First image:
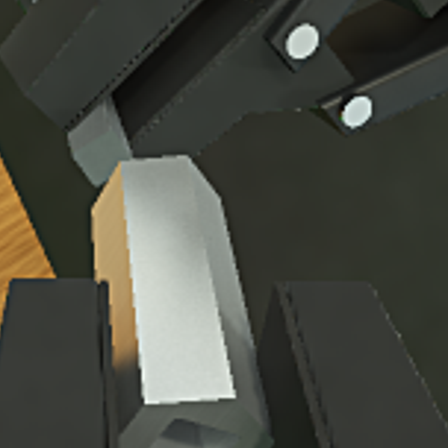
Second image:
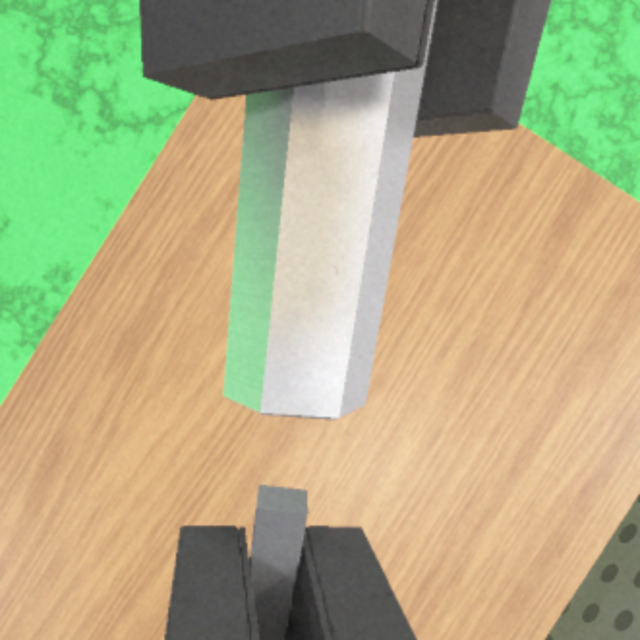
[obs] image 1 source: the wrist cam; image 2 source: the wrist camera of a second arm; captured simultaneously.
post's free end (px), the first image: (103, 158)
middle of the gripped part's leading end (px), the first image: (155, 202)
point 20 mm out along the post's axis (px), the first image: (130, 244)
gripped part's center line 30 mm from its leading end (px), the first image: (182, 394)
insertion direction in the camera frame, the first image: [-0.11, -0.61, 0.78]
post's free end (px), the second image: (282, 498)
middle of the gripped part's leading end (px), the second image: (293, 403)
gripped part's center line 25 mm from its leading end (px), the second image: (328, 125)
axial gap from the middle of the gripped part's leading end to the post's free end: 14.2 mm
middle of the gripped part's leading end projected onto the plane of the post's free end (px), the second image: (276, 515)
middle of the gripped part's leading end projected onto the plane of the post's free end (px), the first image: (133, 145)
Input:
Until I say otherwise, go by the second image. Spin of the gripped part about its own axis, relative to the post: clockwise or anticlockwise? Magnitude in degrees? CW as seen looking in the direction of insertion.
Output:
anticlockwise, 34.2°
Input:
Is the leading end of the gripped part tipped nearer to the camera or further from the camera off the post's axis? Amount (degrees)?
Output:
nearer, 7.7°
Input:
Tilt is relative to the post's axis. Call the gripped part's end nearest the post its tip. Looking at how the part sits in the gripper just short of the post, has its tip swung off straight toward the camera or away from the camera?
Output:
Its tip has swung 7.7° toward the camera.
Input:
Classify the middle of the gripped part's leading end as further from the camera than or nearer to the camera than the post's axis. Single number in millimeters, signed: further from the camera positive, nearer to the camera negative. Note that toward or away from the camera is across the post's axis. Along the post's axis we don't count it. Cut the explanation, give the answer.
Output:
-4.3
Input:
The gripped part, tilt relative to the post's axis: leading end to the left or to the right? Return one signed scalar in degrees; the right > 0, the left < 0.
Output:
1.1
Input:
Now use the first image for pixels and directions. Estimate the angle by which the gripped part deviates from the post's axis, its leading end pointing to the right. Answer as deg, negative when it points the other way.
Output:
7.4
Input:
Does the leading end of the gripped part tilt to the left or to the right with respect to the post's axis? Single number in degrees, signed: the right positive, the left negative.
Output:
7.4
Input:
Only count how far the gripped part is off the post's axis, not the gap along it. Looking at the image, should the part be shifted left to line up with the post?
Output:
Yes
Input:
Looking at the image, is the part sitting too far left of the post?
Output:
No
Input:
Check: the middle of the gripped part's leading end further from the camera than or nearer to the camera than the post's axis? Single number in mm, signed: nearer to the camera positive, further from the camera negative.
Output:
0.5
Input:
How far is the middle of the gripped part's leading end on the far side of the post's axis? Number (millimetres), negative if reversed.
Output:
-0.5
